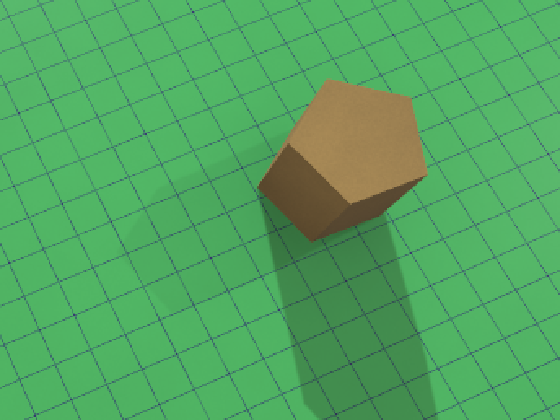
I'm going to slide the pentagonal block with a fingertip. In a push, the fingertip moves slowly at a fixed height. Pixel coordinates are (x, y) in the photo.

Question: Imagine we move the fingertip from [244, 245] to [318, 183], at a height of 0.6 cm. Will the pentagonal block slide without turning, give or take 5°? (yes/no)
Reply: yes
